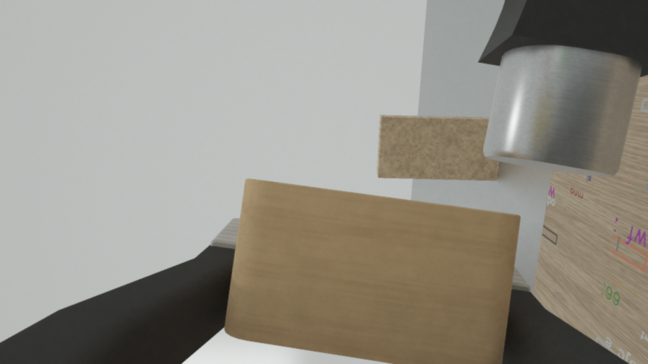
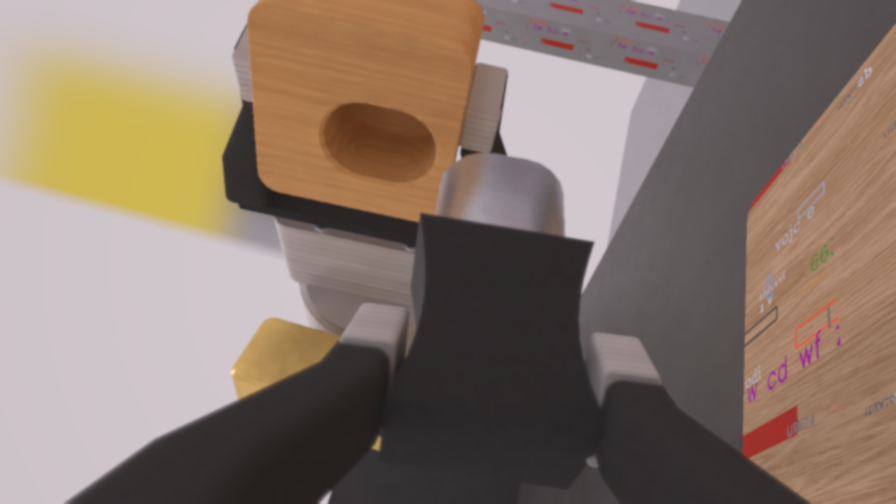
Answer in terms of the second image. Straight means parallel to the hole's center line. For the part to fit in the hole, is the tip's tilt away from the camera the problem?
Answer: No
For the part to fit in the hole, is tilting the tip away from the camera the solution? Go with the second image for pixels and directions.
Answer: Yes
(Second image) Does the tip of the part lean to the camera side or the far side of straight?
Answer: It leans to the camera side, by 4°.
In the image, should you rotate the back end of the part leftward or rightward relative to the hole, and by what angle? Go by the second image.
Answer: Leftward, 3°
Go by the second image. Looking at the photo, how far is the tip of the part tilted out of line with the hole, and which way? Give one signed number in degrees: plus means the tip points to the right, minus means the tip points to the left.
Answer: -3°
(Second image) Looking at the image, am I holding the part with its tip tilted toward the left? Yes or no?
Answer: Yes
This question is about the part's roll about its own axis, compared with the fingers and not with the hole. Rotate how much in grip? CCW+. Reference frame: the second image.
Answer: +5°
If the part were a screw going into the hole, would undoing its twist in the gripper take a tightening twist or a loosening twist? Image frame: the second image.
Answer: It would take a loosening twist of 5 degrees.
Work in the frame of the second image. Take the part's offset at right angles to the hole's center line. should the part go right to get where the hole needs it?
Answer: no
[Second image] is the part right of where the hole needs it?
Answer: yes
